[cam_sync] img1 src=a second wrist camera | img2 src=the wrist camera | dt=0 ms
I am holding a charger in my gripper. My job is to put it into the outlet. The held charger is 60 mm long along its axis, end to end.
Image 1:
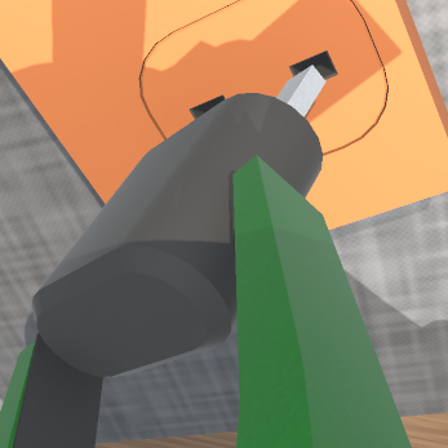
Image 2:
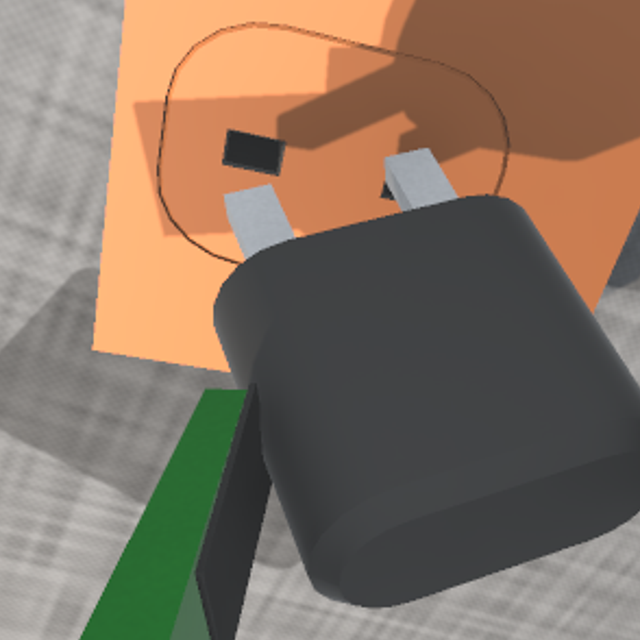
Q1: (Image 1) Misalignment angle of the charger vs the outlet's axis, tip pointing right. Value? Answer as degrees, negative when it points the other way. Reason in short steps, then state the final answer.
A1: Tip at (266, 105)
50 mm back along its center line: (146, 282)
If it were straight, that would be at (247, 277)
The difference has a component of 101.7 px left
At about 6.56 px/mm, that's 101.7 / 6.56 = 15.5 mm
Its rear end leans asin(15.5 / 50) = 18° that way, so its tip points right
So: +18
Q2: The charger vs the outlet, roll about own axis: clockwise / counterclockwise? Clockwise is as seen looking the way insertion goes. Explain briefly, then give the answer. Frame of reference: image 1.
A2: Across its tip, its midline runs from (259, 97) to (273, 113)
Matched to the outlet, that would run from (262, 96) to (270, 114)
So it's rolled about 17° counterclockwise
So: counterclockwise
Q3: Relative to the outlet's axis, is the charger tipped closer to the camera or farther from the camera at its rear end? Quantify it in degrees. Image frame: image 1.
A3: farther, 7 deg
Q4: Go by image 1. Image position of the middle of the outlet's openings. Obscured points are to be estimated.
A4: (261, 92)
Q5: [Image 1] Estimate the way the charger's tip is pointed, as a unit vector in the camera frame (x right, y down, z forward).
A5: [0.44, -0.69, 0.58]
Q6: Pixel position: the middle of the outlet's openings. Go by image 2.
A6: (334, 170)
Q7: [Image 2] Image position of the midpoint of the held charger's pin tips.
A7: (328, 180)
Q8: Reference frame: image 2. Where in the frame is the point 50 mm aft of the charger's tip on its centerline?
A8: (469, 457)
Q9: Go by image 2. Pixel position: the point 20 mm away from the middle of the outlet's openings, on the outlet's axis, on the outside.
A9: (334, 252)
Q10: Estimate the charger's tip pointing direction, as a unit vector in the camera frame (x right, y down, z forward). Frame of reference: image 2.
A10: [-0.39, -0.74, 0.55]
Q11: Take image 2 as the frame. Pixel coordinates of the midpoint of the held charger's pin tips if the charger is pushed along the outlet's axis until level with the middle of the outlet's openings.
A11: (328, 163)
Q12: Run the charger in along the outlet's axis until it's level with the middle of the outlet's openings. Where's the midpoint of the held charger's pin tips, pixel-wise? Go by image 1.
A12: (267, 94)
